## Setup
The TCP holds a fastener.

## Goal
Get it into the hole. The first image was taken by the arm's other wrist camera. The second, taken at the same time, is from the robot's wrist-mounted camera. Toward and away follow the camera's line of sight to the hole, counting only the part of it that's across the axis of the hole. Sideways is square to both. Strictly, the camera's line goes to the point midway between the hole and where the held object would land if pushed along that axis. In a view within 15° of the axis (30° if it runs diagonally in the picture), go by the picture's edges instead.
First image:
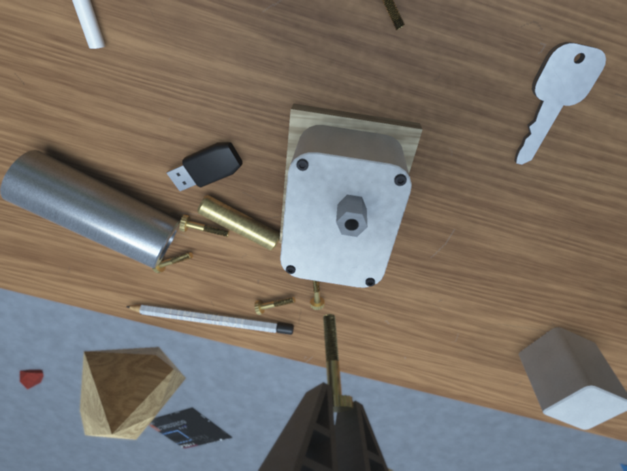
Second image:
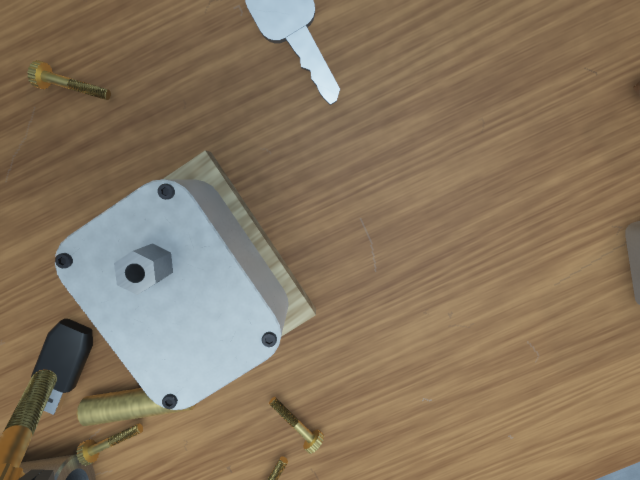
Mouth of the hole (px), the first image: [351, 224]
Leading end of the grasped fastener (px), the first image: [329, 316]
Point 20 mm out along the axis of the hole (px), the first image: [351, 257]
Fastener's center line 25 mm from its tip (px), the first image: [335, 402]
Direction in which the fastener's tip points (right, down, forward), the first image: [-0.05, -0.82, 0.57]
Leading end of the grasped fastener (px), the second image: [44, 378]
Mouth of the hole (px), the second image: [134, 273]
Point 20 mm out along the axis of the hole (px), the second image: [94, 293]
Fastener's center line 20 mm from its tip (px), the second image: [1, 467]
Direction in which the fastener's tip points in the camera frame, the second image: [-0.32, -0.30, 0.90]
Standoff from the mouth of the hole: 39.2 mm
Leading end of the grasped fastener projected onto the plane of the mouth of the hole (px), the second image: [139, 309]
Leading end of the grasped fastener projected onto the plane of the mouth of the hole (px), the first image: [335, 241]
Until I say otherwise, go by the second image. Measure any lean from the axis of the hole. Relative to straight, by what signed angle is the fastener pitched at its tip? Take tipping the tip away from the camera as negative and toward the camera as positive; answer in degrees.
-11°
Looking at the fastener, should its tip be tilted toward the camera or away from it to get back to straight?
toward
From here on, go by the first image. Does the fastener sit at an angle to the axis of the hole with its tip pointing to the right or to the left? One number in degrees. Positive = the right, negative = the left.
-8
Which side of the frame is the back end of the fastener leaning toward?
Right
